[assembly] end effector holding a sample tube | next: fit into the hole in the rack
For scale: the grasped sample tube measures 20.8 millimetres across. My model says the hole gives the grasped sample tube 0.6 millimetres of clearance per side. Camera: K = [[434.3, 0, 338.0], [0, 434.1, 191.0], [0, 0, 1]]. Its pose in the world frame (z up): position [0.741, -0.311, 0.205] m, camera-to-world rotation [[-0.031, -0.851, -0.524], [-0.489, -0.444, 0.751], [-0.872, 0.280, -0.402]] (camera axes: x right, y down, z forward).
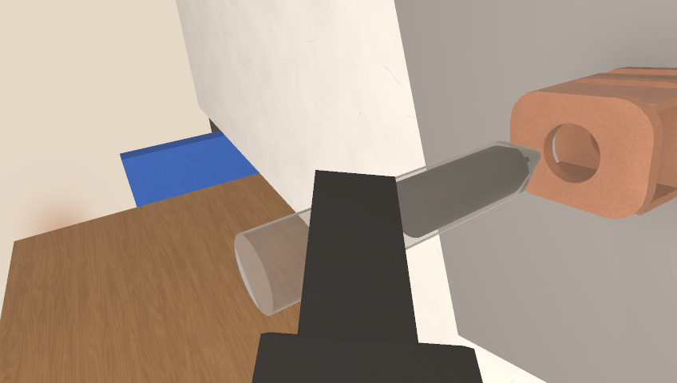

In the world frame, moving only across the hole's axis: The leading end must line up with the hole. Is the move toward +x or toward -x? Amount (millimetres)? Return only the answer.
2.1 mm +x

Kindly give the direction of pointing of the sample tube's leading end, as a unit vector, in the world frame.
[-0.04, 0.10, -0.99]

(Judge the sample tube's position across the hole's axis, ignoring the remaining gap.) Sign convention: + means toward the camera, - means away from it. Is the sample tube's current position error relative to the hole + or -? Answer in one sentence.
The error is -.

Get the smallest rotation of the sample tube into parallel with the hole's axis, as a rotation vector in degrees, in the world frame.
[-6, -2, 0]

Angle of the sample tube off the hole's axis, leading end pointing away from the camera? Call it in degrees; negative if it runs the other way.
6

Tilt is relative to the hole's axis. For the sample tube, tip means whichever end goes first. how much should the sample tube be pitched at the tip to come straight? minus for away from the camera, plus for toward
+6°

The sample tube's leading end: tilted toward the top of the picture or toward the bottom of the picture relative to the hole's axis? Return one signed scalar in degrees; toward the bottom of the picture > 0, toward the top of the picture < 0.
-2
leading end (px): (534,156)
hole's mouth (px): (570,153)
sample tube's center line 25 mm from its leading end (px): (490,175)
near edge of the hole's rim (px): (597,143)
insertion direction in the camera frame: [0.87, -0.28, 0.40]
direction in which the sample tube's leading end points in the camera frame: [0.82, -0.29, 0.49]
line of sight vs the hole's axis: 38 degrees
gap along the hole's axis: 8.6 mm
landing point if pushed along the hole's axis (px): (550,150)
